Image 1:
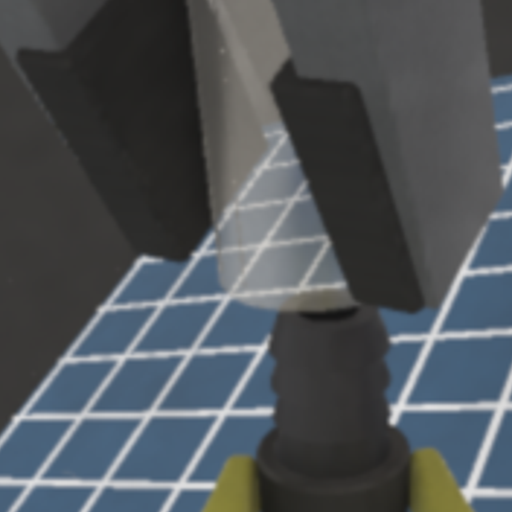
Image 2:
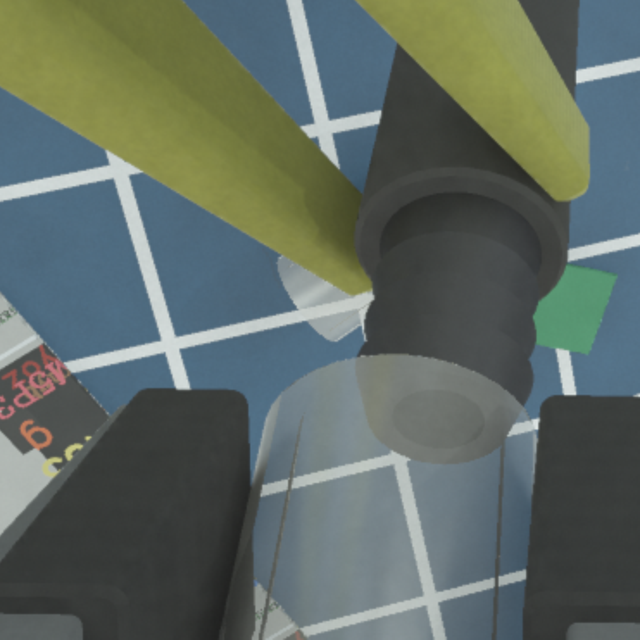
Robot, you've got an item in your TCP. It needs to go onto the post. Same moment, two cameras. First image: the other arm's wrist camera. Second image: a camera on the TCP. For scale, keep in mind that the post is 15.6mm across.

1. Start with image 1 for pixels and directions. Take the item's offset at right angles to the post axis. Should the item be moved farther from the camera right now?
Yes
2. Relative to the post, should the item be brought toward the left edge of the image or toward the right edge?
It should be brought toward the right edge.
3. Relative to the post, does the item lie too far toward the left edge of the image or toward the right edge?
It lies too far toward the left edge.
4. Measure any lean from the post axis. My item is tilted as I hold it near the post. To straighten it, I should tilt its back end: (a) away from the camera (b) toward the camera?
b
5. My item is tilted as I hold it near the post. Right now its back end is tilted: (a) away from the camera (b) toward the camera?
a
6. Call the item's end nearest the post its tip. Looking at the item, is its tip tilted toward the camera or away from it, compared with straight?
toward
